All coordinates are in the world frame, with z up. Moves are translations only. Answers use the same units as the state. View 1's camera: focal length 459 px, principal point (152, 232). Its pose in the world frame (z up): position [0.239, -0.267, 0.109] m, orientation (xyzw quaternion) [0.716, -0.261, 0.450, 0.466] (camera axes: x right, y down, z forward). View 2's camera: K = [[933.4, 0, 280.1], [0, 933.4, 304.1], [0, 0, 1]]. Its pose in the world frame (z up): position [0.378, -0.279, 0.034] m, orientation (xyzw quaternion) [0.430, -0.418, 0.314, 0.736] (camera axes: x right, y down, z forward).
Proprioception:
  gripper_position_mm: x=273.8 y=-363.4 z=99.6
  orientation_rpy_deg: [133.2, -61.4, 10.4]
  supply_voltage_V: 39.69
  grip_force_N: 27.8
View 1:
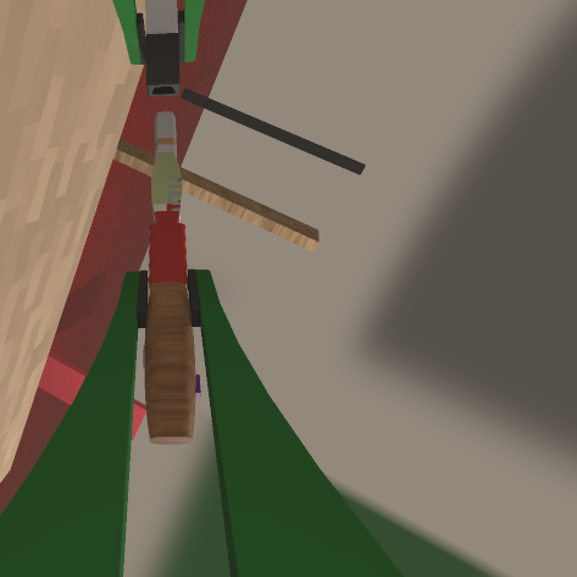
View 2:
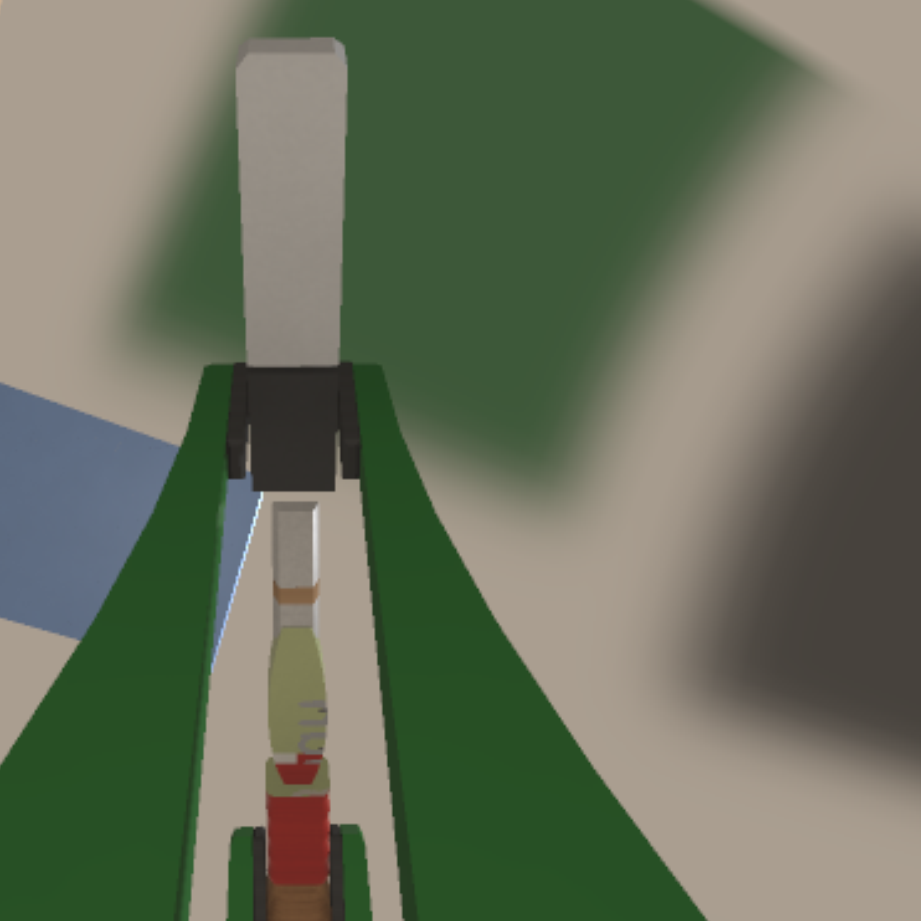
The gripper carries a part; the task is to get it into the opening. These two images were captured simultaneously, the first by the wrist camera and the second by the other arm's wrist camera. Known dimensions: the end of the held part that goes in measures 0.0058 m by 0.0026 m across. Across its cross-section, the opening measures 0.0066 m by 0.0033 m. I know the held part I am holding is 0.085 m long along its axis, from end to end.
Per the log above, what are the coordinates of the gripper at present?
x=273.8 y=-363.4 z=99.6

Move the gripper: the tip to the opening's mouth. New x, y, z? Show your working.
Now at x=273.8 y=-363.4 z=99.6
Move by x=5.6 y=2.6 z=-3.6
x: 273.8 + 5.6 = 279.4
y: -363.4 + 2.6 = -360.8
z: 99.6 - 3.6 = 96.0
Final answer: x=279.4 y=-360.8 z=96.0
